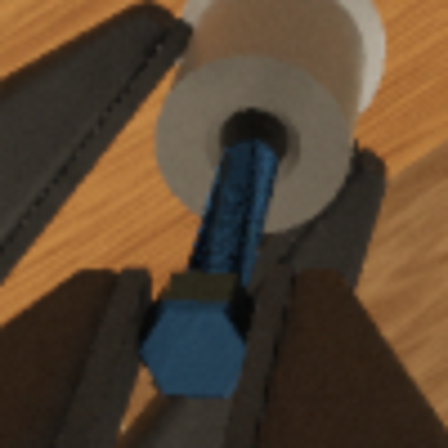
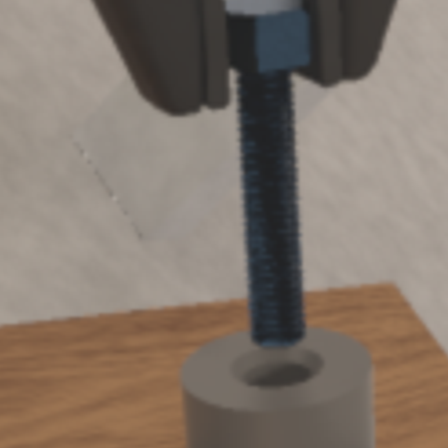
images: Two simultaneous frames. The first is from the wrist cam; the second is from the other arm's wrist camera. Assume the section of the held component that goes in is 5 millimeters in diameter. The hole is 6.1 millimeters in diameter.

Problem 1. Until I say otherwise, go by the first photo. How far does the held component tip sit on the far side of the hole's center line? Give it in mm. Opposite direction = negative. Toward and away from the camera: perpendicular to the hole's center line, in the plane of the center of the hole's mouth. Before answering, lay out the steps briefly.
The first photo: tip at [249, 164], hole at [252, 146]
The second photo: tip at [278, 337], hole at [276, 366]
Let g be the gap along the axis, d the offset away from the first photo's camera, and s the offset to the right in the first photo
s ≈ 0.2 mm
In the first photo it looks 1.5 mm out along the axis: 0.45 g + 0.9 d = 1.5
In the second photo it looks 2.5 mm out along the axis: 0.9 g - 0.43 d + 0.08 s = 2.5
Solving: g = 2.9 mm, d = 0.2 mm
So: 0.2

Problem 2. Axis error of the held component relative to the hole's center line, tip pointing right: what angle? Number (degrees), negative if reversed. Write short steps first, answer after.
Tip at [249, 164]
30 mm back along its center line: [195, 353]
If it were straight, that would be at [195, 353]
The difference has a component of 0.2 px right
At about 14.35 px/mm, that's 0.2 / 14.35 = 0.0 mm
Its tail end leans asin(0.0 / 30) = 0° that way
So: 0
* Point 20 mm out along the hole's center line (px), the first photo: [219, 259]
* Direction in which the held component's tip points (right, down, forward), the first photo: [-0.02, -0.33, 0.94]
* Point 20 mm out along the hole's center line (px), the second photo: [264, 152]
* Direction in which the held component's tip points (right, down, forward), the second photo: [0.00, 0.94, 0.33]
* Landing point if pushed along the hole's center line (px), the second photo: [279, 367]
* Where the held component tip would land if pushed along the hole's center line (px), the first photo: [253, 149]
